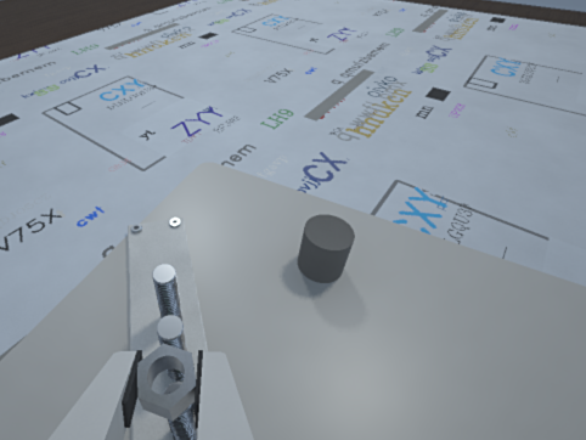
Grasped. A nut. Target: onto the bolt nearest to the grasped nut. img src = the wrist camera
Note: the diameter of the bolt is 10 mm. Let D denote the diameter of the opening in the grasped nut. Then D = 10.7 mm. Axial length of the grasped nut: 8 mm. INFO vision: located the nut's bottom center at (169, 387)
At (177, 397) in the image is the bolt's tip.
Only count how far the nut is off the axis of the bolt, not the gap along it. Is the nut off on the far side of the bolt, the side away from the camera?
Yes

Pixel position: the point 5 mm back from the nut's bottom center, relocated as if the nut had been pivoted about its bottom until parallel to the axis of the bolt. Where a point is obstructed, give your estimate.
(168, 380)

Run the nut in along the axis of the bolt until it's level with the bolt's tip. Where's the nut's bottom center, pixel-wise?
(172, 396)

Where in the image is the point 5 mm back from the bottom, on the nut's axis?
(167, 379)

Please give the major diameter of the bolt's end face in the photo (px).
34 px

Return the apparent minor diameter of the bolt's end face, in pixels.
30 px

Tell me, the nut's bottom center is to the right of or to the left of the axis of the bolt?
Left

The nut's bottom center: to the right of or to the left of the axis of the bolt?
Left

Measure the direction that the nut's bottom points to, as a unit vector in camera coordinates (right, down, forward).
[0.06, 0.77, 0.63]
